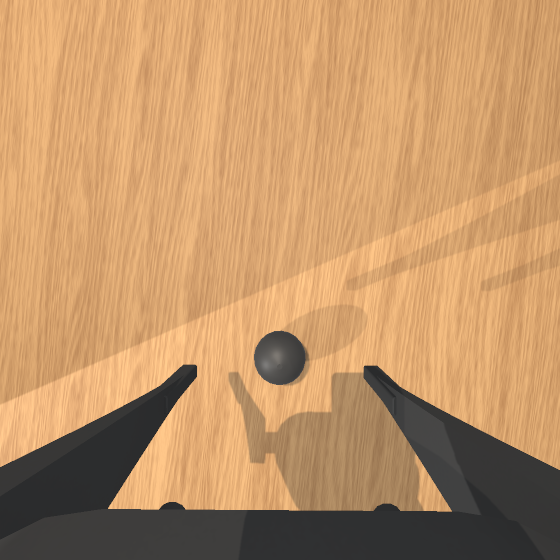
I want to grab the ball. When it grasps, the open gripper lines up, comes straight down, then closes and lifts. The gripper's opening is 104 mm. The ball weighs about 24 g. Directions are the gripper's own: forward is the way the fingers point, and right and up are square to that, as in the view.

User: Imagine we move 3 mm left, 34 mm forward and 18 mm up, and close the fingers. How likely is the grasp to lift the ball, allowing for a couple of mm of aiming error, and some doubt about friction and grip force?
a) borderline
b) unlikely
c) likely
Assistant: b

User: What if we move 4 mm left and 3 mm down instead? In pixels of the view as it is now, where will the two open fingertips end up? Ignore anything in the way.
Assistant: [191, 376] and [357, 377]

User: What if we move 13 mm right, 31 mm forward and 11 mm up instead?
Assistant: [228, 340] and [366, 341]

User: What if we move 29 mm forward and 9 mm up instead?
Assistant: [210, 344] and [350, 345]

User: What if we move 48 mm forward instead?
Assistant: [217, 348] and [343, 348]

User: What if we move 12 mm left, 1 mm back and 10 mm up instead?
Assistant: [177, 356] and [344, 357]

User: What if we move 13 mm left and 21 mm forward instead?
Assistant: [188, 359] and [334, 360]

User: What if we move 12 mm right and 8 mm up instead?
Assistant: [215, 358] and [382, 359]

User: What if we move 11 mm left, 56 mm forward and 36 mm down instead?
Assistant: [206, 386] and [327, 387]
